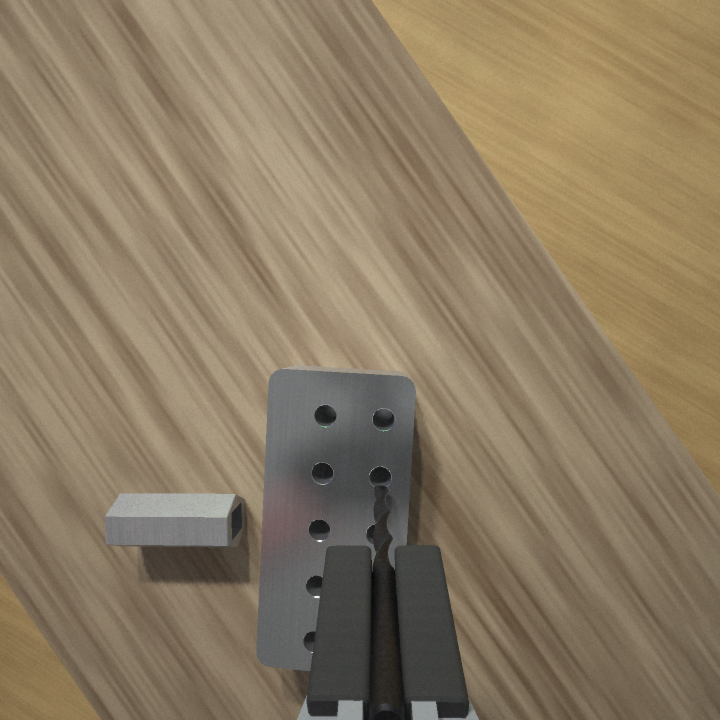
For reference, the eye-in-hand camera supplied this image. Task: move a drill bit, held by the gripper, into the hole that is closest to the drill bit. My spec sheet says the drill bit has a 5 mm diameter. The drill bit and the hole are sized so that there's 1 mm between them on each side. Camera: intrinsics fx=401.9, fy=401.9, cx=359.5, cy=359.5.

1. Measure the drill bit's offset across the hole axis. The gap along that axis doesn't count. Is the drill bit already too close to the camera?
No

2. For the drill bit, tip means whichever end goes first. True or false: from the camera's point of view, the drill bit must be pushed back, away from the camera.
False

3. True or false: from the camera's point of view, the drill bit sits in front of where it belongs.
False

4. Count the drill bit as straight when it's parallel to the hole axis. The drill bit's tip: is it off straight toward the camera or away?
Toward, by 7°.

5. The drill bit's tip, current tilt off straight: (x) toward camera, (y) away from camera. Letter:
x

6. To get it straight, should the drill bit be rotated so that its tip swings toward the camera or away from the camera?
Away from the camera
